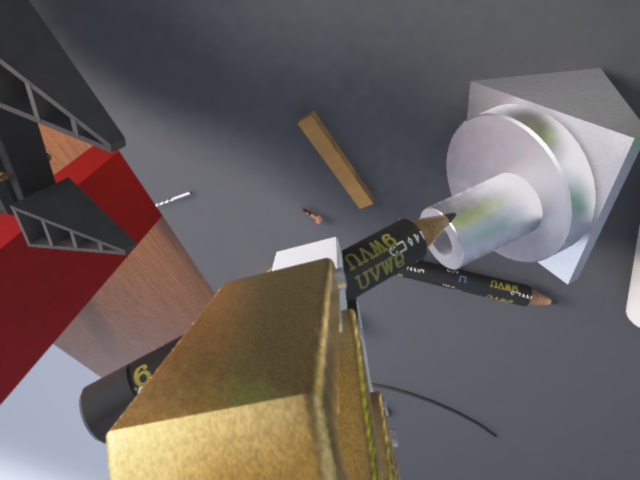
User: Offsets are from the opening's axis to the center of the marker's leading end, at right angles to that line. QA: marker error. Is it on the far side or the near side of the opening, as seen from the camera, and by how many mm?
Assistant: Near side, 24 mm
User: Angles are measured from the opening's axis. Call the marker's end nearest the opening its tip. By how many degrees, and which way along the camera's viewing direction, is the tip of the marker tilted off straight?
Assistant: 9° away from the camera
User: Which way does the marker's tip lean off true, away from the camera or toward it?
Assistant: Away
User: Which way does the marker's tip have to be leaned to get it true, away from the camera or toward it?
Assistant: Toward
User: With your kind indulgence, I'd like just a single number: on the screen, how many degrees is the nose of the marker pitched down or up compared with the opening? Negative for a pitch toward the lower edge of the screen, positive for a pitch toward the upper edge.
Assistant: +4°
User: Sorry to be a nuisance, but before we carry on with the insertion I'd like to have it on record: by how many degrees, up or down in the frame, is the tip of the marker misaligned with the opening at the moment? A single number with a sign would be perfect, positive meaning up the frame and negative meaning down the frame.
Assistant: +4°
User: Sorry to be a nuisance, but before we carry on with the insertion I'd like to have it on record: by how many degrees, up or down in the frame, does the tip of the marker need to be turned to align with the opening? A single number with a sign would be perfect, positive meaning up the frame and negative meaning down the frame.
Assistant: -4°
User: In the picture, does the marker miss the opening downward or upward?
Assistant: It misses upward in the picture.
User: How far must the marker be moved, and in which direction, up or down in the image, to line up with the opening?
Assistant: 7 mm down
